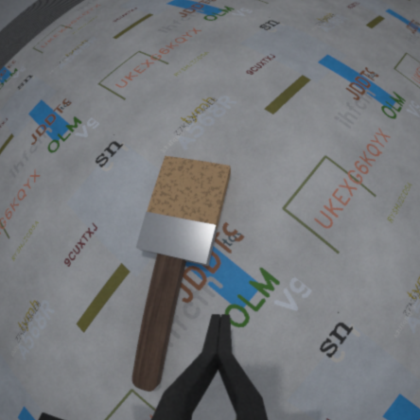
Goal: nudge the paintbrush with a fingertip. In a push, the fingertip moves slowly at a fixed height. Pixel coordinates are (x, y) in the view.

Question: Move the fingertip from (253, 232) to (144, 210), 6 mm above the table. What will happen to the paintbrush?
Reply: It slides, and turns counterclockwise by about 35° (seen from above).
